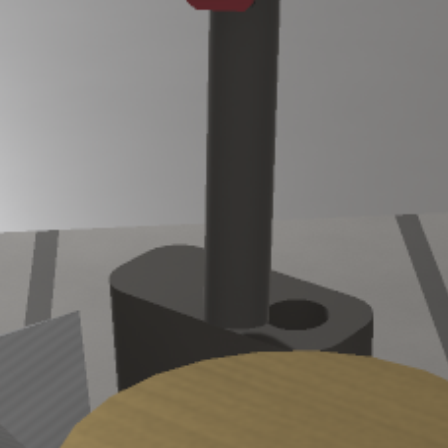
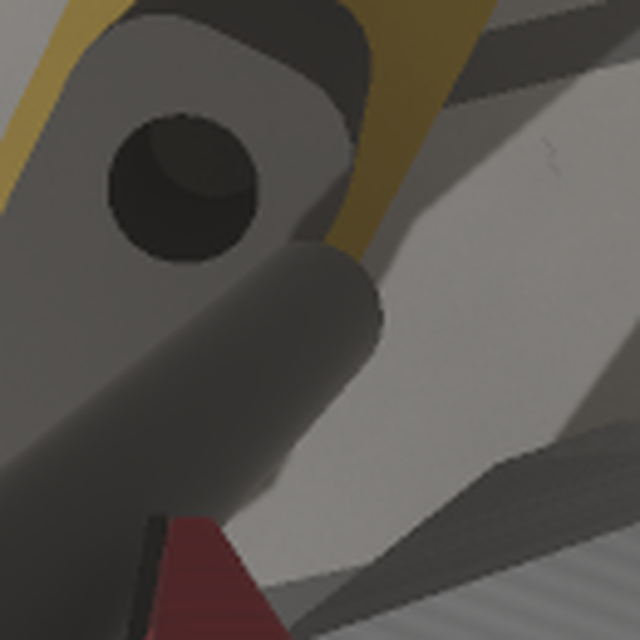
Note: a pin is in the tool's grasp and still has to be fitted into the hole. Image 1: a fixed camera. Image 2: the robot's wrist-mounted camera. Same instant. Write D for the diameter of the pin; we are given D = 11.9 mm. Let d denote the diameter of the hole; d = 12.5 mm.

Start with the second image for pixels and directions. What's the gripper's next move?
Swing the pin's tail end 11° to the right, pivoting on its tip. Shift the pin 10.6 mm to the left and 9.2 mm toward the top of the picture. Then guide it straight in.
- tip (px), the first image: x=236, y=319
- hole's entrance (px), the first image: x=296, y=314
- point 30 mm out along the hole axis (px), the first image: x=295, y=163
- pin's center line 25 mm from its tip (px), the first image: x=239, y=182
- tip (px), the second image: x=310, y=314
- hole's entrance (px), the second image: x=183, y=189
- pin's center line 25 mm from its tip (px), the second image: x=219, y=400
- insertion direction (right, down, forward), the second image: [0.07, -0.19, 0.98]
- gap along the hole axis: 3.8 mm
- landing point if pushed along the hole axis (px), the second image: x=313, y=302
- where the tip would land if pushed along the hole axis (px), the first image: x=236, y=337
